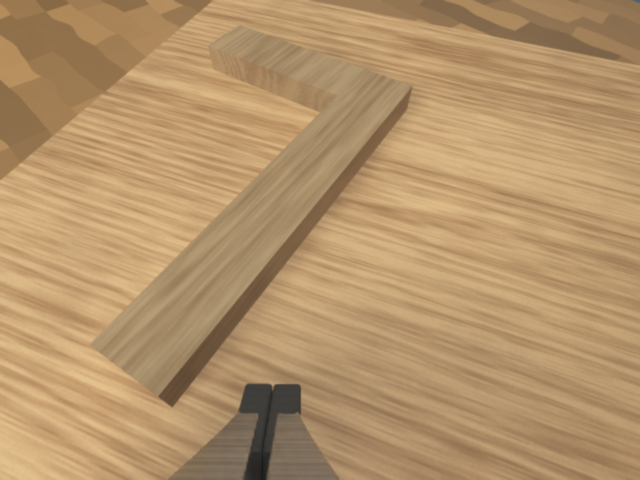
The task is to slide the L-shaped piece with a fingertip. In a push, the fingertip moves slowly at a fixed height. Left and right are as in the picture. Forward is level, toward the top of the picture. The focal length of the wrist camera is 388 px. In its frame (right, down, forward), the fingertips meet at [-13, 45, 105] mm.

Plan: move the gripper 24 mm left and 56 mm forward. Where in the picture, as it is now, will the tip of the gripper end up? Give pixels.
[215, 236]

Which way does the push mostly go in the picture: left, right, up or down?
up

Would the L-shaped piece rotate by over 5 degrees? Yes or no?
Yes

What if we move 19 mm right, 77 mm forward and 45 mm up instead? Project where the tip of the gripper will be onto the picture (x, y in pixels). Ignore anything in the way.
[345, 92]

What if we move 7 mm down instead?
[275, 412]

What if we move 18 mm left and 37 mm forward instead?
[226, 285]
